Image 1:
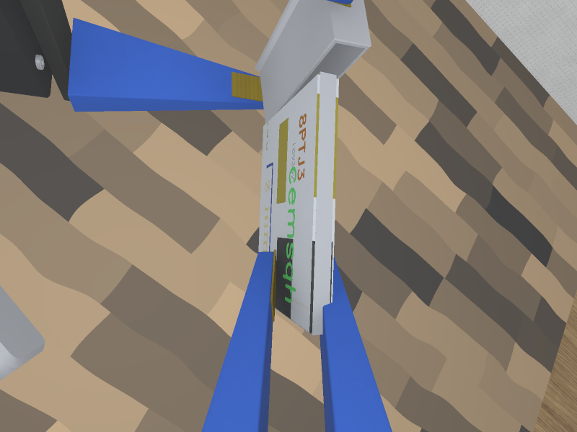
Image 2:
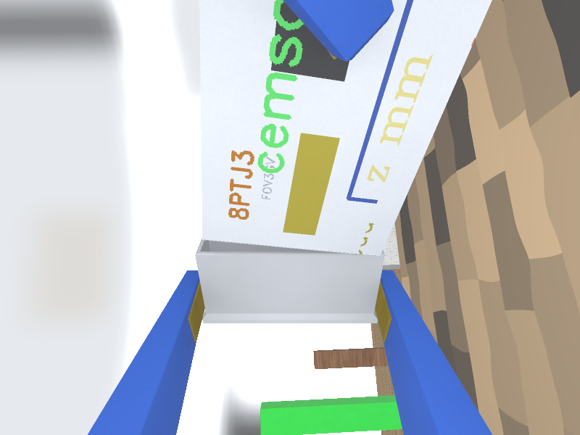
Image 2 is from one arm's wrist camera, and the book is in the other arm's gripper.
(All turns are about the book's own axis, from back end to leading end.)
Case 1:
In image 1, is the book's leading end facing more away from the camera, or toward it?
away
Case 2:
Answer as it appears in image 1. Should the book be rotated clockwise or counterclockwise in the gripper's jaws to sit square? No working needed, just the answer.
counterclockwise
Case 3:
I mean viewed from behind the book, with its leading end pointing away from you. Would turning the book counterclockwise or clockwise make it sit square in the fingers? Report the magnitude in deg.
counterclockwise, 23 degrees
